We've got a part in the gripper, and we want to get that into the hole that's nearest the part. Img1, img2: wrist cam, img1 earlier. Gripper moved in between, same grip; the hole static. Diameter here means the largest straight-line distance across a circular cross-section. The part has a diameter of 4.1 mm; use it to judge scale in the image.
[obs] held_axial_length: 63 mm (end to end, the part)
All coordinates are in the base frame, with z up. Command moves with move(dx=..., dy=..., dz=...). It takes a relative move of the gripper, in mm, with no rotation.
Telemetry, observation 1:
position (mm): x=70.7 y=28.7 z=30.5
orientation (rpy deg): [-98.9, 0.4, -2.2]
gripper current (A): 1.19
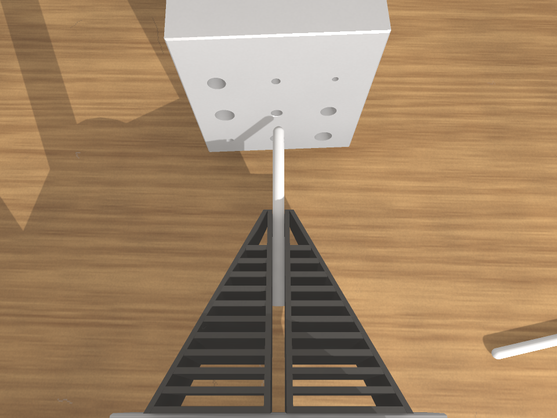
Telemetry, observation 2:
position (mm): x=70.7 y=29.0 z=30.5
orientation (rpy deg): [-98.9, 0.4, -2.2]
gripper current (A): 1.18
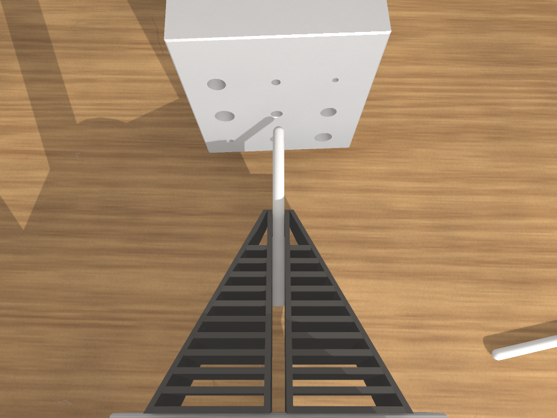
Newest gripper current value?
1.18 A
